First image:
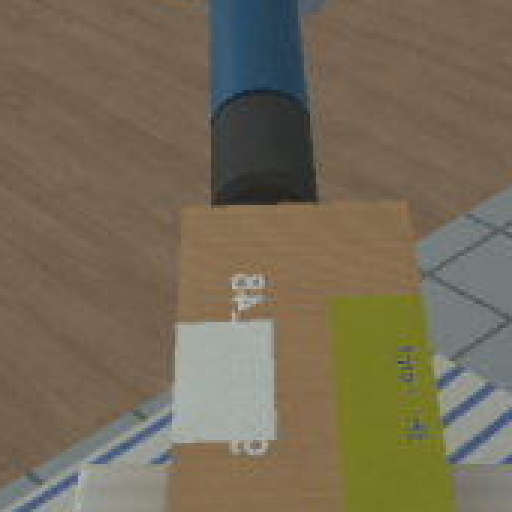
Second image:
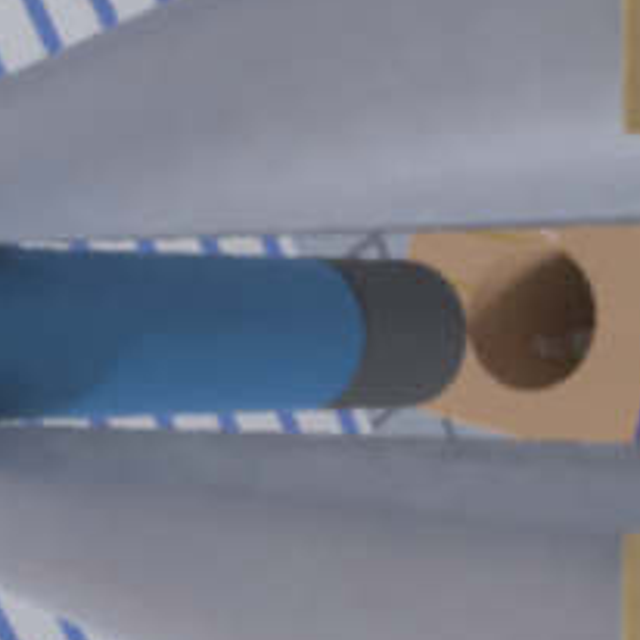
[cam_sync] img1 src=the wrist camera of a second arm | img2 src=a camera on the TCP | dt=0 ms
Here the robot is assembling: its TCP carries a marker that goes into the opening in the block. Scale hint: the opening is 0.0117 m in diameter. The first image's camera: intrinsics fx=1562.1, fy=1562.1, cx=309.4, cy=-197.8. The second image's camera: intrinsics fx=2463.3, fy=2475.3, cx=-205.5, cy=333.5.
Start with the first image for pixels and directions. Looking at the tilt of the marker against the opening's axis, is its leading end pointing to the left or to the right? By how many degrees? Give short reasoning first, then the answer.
Leading end at (265, 218)
30 mm back along its center line: (255, 42)
If it were straight, that would be at (261, 51)
The difference has a component of 5.1 px to the left
At about 8.42 px/mm, that's 5.1 / 8.42 = 0.6 mm
Its tail end leans asin(0.6 / 30) = 1° that way, so its leading end points to the right
Final answer: right, 1°

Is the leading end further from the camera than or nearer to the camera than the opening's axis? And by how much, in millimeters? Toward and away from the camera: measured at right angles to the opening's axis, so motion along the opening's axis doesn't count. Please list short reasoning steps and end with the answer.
The first image: leading end at (265, 218), opening at (289, 312)
The second image: leading end at (410, 333), opening at (530, 317)
Let g be the gap along the axis, d the offset away from the first image's camera, and s the offset to the right in the first image
s ≈ -1.9 mm
In the first image it looks 9.2 mm out along the axis: 0.68 g - 0.73 d - 0.01 s = 9.2
In the second image it looks 8.5 mm out along the axis: 0.55 g + 0.82 d - 0.15 s = 8.5
Solving: g = 14.1 mm, d = 0.6 mm
Final answer: further, 0.6 mm

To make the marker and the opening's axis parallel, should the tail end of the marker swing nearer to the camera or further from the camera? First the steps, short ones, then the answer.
Leading end at (265, 218)
30 mm back along its center line: (255, 42)
If it were straight, that would be at (261, 51)
The difference has a component of 9.3 px nearer to the camera
At about 7.07 px/mm, that's 9.3 / 7.07 = 1.3 mm
Its tail end leans asin(1.3 / 30) = 2° that way, so its leading end points further from the camera
Final answer: further
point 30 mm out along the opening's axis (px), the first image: (280, 118)
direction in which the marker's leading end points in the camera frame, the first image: [0.07, 0.46, -0.89]
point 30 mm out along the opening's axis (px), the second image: (288, 302)
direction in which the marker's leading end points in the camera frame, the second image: [0.74, 0.00, 0.67]
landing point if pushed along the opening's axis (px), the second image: (518, 339)
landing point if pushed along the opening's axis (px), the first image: (268, 318)
